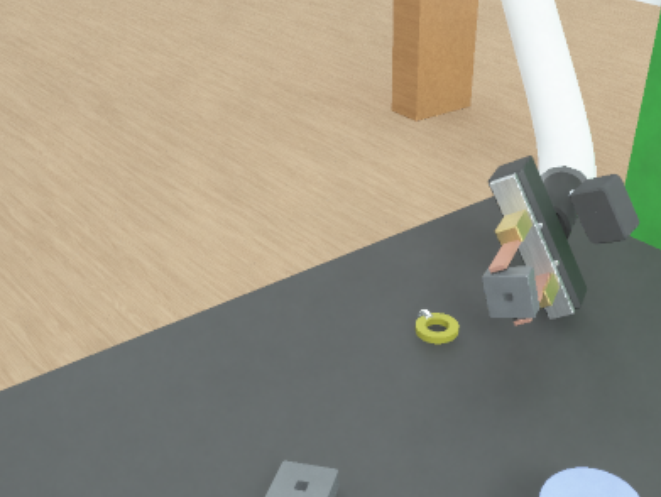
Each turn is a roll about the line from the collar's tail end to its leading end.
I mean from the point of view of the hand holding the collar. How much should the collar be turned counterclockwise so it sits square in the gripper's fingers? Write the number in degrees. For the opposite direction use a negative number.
-14
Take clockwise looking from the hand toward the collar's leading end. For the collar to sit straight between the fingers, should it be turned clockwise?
Yes
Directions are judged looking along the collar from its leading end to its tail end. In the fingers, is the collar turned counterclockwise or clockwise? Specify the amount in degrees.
14° clockwise
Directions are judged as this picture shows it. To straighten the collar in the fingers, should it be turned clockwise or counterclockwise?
Counterclockwise
